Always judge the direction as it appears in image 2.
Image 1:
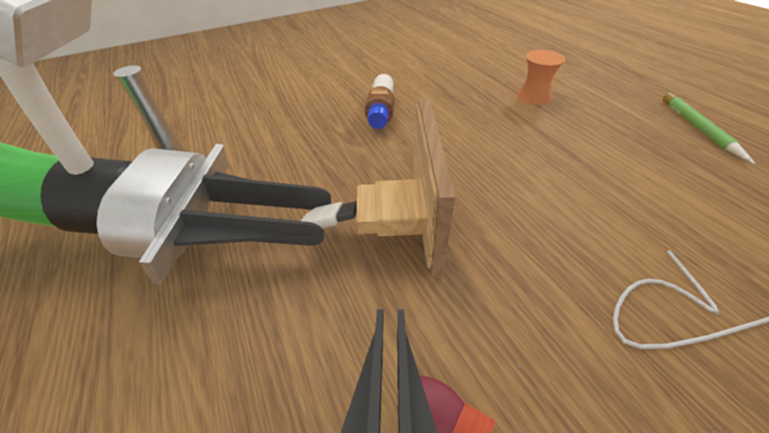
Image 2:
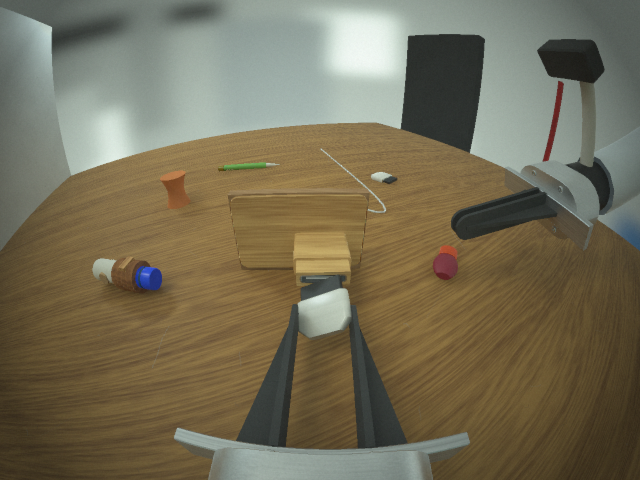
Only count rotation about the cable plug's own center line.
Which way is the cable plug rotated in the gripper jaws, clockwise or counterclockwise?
Counterclockwise
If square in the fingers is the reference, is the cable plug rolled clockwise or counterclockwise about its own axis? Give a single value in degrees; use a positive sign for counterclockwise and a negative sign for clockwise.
+26
